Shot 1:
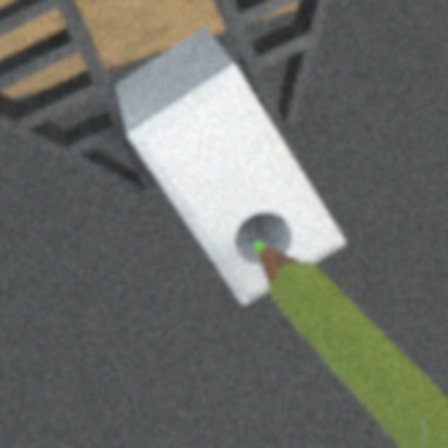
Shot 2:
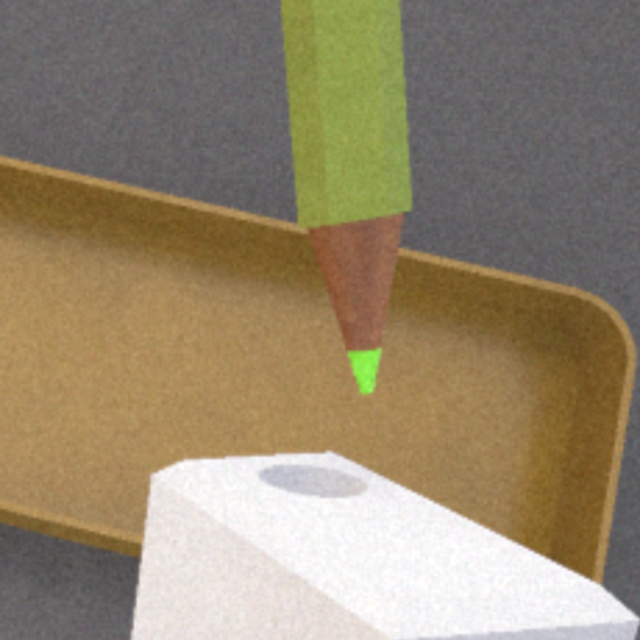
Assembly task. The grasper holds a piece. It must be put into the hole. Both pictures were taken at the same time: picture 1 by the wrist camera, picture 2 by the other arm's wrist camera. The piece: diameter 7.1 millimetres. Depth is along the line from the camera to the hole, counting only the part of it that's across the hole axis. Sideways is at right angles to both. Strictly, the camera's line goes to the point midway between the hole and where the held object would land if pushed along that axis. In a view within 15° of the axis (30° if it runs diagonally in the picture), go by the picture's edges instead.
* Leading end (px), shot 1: (256, 243)
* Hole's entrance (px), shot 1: (263, 238)
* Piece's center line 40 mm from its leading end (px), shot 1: (410, 409)
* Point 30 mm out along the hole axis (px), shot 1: (310, 331)
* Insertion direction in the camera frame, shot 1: [0.00, -0.39, 0.92]
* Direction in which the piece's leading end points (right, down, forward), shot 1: [-0.22, -0.45, 0.87]
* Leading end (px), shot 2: (366, 392)
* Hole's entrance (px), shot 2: (311, 480)
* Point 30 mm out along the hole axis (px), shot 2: (384, 64)
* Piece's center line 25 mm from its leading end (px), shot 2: (341, 30)
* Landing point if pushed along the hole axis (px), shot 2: (347, 494)
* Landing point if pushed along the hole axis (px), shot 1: (246, 223)
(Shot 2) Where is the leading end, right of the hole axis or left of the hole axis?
Right
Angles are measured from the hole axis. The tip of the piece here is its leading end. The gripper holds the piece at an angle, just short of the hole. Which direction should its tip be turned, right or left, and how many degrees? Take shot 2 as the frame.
Left, 13 degrees
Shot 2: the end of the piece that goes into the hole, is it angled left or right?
right
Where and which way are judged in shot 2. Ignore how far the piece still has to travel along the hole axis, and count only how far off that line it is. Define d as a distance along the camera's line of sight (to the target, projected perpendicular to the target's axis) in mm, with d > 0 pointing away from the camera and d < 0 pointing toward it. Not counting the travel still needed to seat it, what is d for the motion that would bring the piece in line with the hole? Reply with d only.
2.2
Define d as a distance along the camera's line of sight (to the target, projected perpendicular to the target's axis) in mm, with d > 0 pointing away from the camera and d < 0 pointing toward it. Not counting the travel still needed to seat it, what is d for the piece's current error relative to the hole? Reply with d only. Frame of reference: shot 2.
-2.2
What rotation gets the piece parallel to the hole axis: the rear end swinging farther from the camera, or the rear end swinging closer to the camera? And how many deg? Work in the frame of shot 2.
Closer, 4 degrees
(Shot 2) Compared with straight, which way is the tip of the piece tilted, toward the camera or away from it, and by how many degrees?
Toward the camera, 4°
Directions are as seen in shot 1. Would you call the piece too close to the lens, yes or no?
Yes
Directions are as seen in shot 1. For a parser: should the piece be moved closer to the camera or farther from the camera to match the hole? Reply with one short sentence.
It should be moved farther from the camera.
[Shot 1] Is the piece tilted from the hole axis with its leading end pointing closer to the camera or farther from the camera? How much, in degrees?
Closer, 10 degrees
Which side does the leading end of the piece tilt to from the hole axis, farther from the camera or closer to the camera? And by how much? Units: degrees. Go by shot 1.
Closer, 10 degrees
